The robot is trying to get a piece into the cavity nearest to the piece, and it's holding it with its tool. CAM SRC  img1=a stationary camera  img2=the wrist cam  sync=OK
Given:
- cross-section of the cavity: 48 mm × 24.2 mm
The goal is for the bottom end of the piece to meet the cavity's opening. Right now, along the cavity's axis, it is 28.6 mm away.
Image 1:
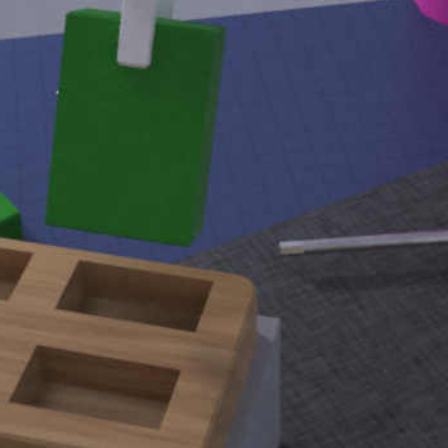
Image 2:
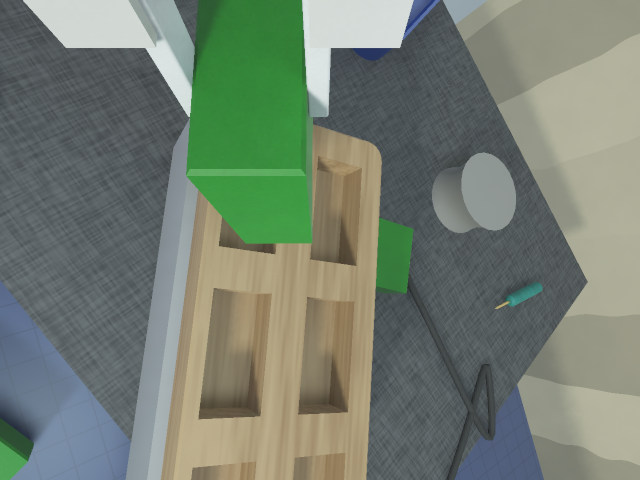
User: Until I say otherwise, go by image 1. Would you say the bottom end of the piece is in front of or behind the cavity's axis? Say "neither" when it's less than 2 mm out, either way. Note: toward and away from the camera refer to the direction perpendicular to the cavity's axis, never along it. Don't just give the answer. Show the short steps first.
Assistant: Image 1: leading end at (124, 229), cavity at (135, 295)
Image 2: leading end at (280, 180), cavity at (253, 193)
Let g be the gap along the axis, d the offset away from image 1's camera, and s the offset to the right in image 1
s ≈ -1.4 mm
In image 1 it looks 21.0 mm out along the axis: 0.72 g + 0.69 d = 21.0
In image 2 it looks 10.6 mm out along the axis: 0.4 g - 0.85 d + 0.33 s = 10.6
Solving: g = 28.7 mm, d = 0.5 mm
=> neither
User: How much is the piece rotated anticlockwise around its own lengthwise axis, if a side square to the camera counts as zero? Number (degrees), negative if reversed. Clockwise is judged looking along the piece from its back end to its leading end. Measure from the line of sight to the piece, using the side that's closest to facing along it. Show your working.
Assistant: Across its leading end, its midline runs from (57, 218) to (193, 239)
Square to the camera, that would run from (54, 221) to (194, 236)
So it's rolled about 12° clockwise
=> -12
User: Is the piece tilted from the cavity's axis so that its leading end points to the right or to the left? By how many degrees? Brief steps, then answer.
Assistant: Leading end at (124, 229)
50 mm back along its center line: (142, 74)
If it were straight, that would be at (113, 102)
The difference has a component of 32.0 px to the right
At about 3.28 px/mm, that's 32.0 / 3.28 = 9.8 mm
Its back end leans asin(9.8 / 50) = 11° that way, so its leading end points to the left
=> 11° left
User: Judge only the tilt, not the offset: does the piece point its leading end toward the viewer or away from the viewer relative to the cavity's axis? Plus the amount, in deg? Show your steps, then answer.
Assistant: If it were straight, the piece would be seen about 49° from end-on
It's seen about 76° from end-on
Its back end leans 76 - 49 = 27° away from the viewer, so its leading end points toward the viewer
=> 27° toward
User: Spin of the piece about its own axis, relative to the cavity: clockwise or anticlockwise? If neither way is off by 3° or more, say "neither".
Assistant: anticlockwise
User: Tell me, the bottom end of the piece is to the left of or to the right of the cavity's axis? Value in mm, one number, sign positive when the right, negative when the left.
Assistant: -1.4
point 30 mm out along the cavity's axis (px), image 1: (129, 226)
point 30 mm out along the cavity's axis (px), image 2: (282, 175)
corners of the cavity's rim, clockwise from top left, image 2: (232, 132), (285, 146), (275, 254), (218, 246)
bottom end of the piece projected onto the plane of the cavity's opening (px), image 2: (253, 197)
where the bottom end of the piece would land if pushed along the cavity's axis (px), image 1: (130, 294)
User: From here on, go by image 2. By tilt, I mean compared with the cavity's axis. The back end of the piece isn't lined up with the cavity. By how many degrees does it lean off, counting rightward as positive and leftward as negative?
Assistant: -28°
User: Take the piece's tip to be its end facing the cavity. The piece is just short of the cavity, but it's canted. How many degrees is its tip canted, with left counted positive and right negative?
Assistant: -28°
